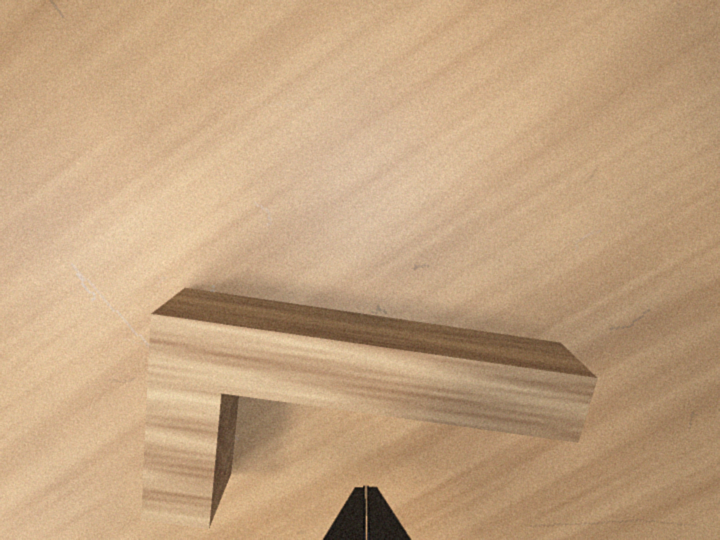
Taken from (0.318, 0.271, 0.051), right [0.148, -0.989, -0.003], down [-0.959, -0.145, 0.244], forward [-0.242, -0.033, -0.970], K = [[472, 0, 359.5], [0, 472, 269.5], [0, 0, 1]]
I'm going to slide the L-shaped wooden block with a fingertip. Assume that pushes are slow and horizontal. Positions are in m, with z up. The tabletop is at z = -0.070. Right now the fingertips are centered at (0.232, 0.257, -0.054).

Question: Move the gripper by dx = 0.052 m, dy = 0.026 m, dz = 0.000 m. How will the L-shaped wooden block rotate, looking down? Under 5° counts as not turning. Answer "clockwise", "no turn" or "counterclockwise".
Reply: counterclockwise

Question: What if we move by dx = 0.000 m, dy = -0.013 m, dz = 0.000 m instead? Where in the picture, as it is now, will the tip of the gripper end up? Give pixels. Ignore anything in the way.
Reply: (413, 502)

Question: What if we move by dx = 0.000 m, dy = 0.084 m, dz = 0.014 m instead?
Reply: (2, 492)
